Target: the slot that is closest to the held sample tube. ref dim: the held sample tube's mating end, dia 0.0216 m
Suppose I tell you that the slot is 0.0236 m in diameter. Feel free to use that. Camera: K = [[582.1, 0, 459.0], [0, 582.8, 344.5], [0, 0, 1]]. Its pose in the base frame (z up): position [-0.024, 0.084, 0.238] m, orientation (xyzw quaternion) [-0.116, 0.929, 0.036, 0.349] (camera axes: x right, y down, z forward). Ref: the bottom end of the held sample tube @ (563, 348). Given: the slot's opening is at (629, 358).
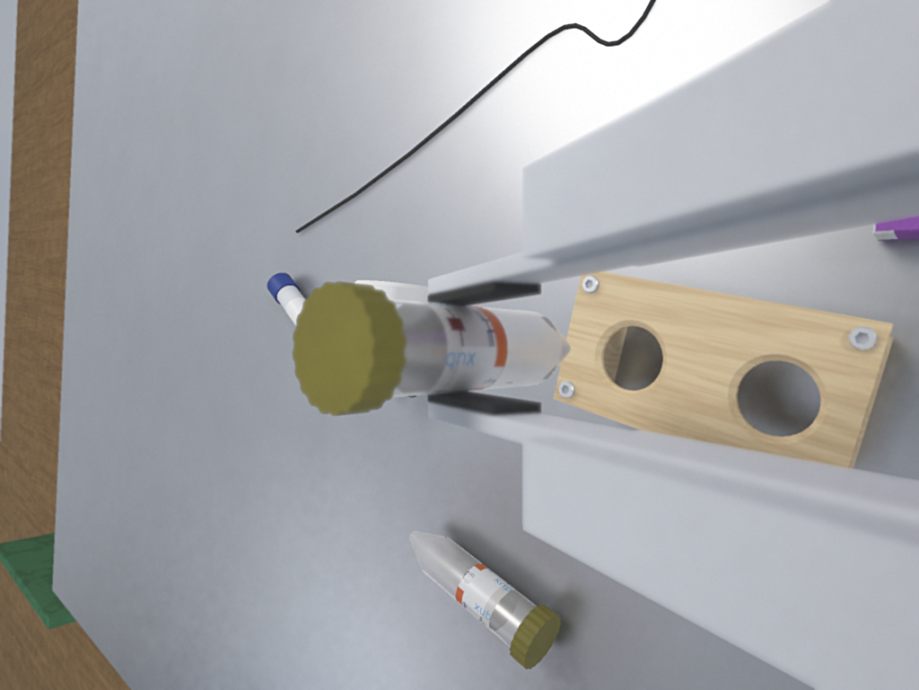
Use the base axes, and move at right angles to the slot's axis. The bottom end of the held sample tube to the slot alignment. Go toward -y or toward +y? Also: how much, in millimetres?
+y, 2.0 mm

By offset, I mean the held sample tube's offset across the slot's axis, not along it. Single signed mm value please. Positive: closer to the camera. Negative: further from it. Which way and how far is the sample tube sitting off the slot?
-4.5

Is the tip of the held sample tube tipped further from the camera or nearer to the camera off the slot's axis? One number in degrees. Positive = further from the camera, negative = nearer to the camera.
0

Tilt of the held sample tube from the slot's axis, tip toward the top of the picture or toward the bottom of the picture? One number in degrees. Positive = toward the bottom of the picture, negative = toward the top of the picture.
-1

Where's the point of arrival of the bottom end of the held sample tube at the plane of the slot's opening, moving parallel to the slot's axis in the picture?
(617, 349)

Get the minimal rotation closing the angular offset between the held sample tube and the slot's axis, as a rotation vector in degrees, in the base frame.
[1, 0, 0]

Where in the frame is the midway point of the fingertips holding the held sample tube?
(447, 348)

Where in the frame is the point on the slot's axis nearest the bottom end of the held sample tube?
(575, 358)

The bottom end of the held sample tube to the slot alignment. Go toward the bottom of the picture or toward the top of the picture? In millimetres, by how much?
down, 3.2 mm

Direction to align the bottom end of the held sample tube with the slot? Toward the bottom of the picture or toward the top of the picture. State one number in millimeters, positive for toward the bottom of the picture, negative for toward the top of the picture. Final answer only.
3.2

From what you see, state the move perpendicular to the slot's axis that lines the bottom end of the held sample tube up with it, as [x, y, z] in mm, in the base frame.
[-5.2, 2.0, 0.0]

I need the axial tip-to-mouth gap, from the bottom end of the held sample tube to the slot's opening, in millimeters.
38.0 mm

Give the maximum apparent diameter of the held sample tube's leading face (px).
17 px

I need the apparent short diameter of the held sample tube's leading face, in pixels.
15 px

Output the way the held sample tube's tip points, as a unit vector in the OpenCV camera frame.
[0.66, 0.00, 0.75]

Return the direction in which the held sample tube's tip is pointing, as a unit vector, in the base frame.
[0.00, -0.01, -1.00]

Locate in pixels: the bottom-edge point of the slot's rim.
(629, 391)

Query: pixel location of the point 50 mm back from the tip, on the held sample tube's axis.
(459, 348)

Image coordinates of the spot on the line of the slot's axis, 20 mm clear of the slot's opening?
(603, 358)
